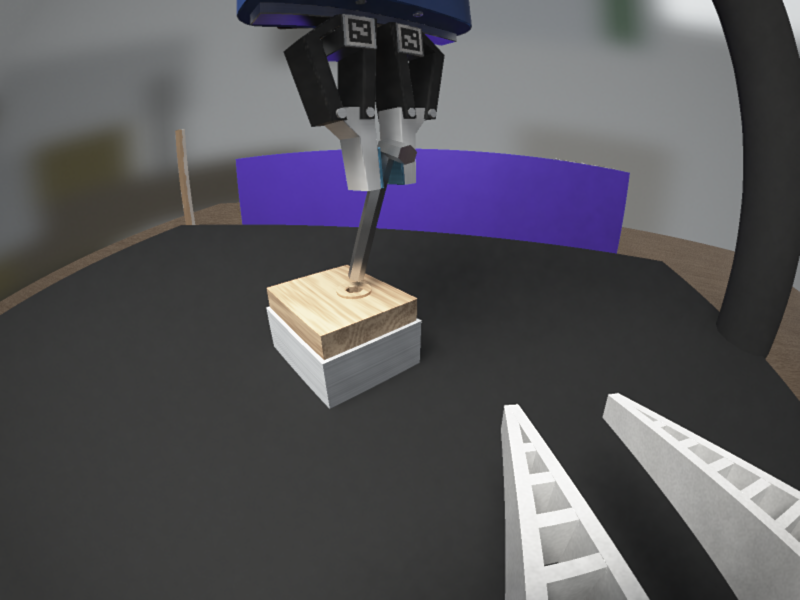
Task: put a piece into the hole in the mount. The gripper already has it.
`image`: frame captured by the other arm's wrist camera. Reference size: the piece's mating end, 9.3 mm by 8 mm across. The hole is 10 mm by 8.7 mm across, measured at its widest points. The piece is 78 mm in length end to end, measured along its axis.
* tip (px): [355, 278]
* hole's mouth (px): [354, 288]
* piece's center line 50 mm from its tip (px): [376, 192]
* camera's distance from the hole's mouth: 18.8 cm
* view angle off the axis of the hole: 66°
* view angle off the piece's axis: 66°
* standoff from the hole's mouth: 3.7 mm
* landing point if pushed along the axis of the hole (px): [355, 284]
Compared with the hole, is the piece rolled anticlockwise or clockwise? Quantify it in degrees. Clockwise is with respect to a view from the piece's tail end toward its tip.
Hard to tell from this view: somewhere between 43° clockwise and 14° clockwise. I'd look again from closer, or from another side.
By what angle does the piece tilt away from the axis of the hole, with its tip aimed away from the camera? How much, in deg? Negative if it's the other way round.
3
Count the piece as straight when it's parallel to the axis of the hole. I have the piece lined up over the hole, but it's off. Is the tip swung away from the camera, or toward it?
Away from the camera.
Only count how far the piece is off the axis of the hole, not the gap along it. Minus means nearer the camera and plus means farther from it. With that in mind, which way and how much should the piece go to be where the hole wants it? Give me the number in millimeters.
-5.9 mm
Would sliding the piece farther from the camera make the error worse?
Yes
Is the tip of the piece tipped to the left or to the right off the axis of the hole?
left
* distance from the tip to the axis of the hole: 6.0 mm
